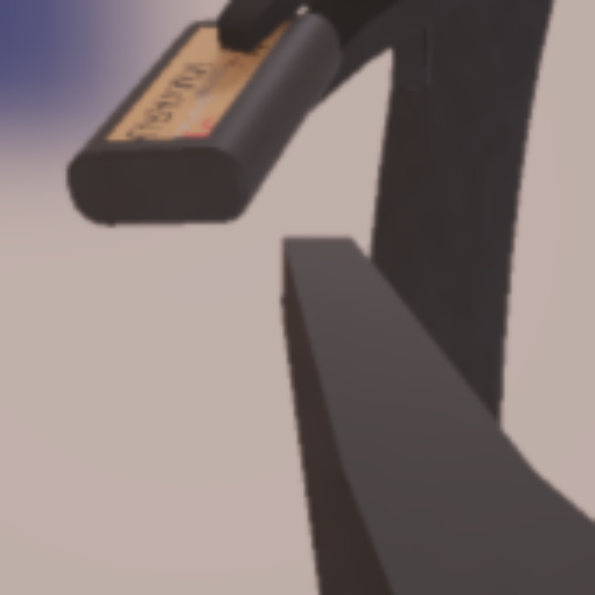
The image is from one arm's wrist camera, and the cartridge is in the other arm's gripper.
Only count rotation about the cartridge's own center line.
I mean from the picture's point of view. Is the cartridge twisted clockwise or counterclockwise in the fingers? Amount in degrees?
9 deg counterclockwise
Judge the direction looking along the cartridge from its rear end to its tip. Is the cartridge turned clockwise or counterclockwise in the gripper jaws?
Clockwise
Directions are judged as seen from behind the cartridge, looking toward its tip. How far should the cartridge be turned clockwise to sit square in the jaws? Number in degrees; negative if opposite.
-9
